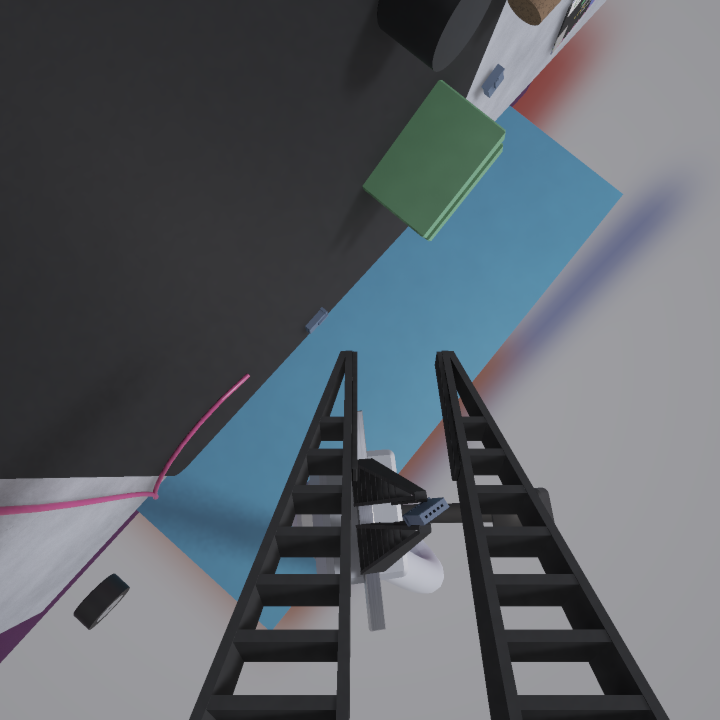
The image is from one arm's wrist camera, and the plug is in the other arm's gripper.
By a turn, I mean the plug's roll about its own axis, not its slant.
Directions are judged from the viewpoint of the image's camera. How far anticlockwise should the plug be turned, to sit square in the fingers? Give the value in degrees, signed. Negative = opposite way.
-27
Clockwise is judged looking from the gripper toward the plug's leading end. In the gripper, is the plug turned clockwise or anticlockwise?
Clockwise
